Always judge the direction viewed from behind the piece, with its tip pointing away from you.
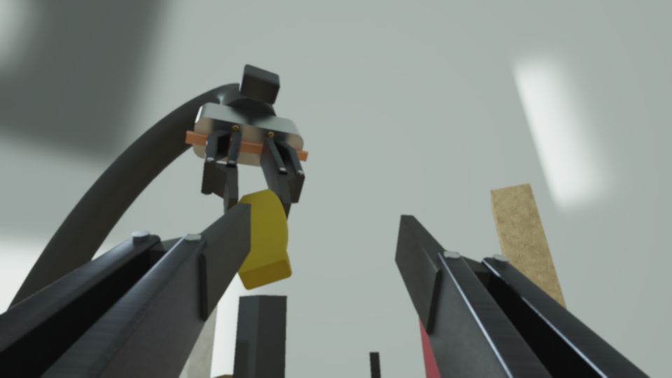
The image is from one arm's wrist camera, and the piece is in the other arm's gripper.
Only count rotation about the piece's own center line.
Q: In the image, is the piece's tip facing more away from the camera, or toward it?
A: Toward
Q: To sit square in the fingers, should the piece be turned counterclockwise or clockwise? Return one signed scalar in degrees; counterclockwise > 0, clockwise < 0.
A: 25.6
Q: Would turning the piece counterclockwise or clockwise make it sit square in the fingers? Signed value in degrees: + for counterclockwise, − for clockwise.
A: 25.6
